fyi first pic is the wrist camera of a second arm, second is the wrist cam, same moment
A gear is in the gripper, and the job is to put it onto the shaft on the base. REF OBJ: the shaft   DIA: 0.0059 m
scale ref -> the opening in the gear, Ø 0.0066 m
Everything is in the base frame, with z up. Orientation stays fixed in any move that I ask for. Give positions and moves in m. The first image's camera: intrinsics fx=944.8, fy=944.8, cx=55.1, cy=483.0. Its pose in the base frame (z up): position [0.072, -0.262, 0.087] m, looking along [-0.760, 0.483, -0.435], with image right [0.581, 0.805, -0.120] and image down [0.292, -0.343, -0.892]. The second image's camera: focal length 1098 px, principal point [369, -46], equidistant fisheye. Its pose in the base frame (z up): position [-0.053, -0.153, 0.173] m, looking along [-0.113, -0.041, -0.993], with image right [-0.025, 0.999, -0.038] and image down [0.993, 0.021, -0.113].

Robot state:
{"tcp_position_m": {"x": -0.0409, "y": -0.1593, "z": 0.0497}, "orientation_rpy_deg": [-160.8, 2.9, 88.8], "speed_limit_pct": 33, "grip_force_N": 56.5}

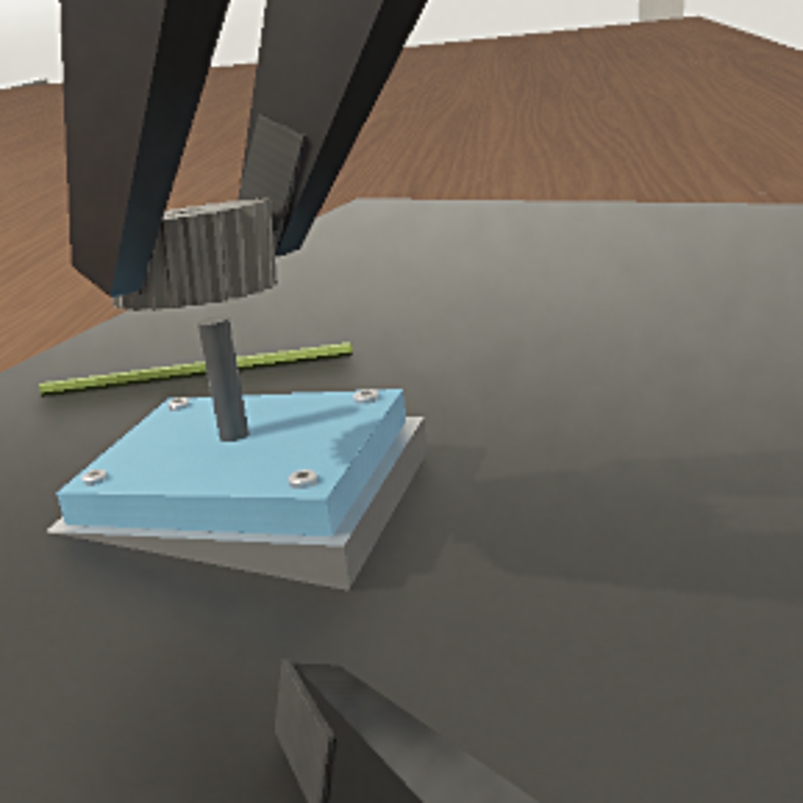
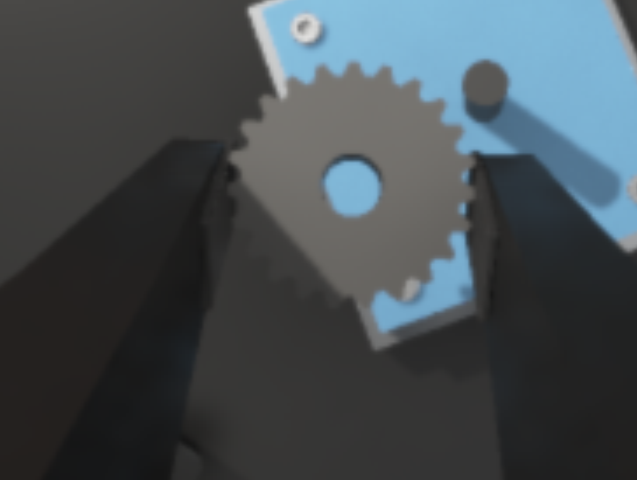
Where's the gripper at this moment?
{"x": -0.0409, "y": -0.1593, "z": 0.0497}

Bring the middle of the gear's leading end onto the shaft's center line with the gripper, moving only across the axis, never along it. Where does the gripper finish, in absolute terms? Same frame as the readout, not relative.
{"x": -0.0549, "y": -0.1437, "z": 0.0487}

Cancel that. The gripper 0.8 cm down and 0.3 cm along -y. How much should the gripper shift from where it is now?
{"x": 0.0000, "y": -0.0030, "z": -0.0080}

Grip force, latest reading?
56.5 N
